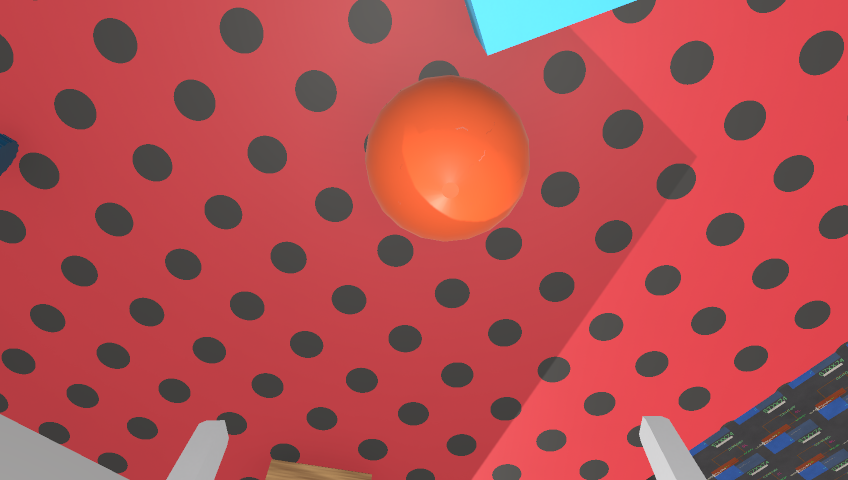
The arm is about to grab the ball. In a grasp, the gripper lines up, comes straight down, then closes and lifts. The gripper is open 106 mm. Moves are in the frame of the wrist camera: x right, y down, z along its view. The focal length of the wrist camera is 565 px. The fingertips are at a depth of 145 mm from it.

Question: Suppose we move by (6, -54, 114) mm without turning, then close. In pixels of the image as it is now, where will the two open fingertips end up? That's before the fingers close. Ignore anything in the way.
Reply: (327, 228) and (558, 225)

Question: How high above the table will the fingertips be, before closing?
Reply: 36 mm

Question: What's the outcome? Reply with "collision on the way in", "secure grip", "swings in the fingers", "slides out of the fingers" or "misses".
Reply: slides out of the fingers

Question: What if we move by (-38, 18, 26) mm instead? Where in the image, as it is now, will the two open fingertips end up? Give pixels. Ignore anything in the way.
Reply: (131, 458) and (481, 455)

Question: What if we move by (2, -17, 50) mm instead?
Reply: (281, 330) and (589, 326)

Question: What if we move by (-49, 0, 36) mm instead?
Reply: (112, 391) and (442, 387)

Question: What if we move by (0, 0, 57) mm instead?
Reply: (283, 376) and (580, 373)
